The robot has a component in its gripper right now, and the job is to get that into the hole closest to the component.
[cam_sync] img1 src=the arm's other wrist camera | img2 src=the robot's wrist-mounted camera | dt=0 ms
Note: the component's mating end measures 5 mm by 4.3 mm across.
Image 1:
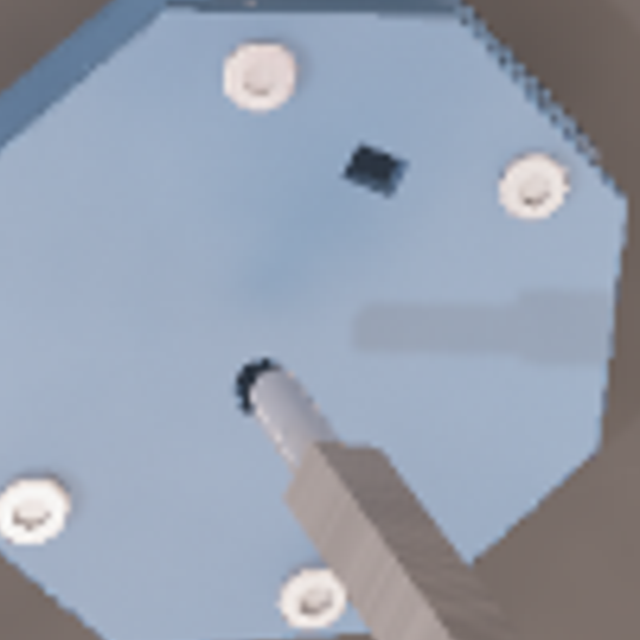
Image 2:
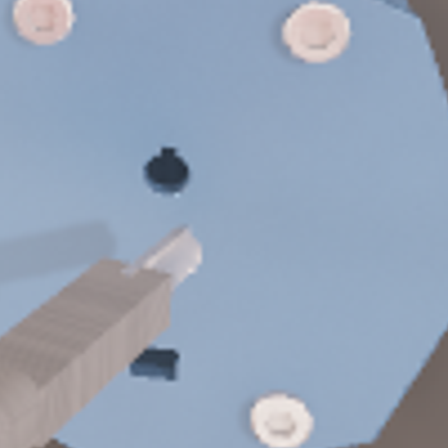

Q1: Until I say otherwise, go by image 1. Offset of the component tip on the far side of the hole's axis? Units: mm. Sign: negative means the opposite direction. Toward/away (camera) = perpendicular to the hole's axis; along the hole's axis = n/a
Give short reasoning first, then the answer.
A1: Image 1: tip at [272, 388], hole at [262, 384]
Image 2: tip at [183, 250], hole at [166, 174]
Let g be the gap along the axis, d the offset away from image 1's camera, and s the offset to the right in image 1
s ≈ 0.9 mm
In image 1 it looks 0.5 mm out along the axis: 0.49 g + 0.87 d = 0.5
In image 2 it looks 7.7 mm out along the axis: 0.32 g - 0.77 d + 0.56 s = 7.7
Solving: g = 10.1 mm, d = -5.1 mm
Answer: -5.1
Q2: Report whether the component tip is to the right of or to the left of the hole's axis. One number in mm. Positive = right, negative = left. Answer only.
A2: 0.9
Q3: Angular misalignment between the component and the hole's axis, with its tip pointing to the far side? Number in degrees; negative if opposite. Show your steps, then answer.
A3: Tip at [272, 388]
30 mm back along its center line: [429, 611]
If it were straight, that would be at [306, 593]
The difference has a component of 64.4 px to the far side
At about 11.71 px/mm, that's 64.4 / 11.71 = 5.5 mm
Its rear end leans asin(5.5 / 30) = 11° that way, so its tip points to the near side
Answer: -11
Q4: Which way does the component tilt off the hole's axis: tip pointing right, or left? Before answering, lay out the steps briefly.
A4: Tip at [272, 388]
30 mm back along its center line: [429, 611]
If it were straight, that would be at [306, 593]
The difference has a component of 120.2 px right
At about 13.79 px/mm, that's 120.2 / 13.79 = 8.7 mm
Its rear end leans asin(8.7 / 30) = 17° that way, so its tip points left
Answer: Left
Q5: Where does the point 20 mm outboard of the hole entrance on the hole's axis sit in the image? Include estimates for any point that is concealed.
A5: [280, 504]
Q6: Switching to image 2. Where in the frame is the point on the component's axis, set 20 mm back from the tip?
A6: [103, 319]
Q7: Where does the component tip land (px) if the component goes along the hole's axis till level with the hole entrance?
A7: [185, 217]
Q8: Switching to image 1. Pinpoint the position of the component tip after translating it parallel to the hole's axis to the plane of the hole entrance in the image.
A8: [263, 332]
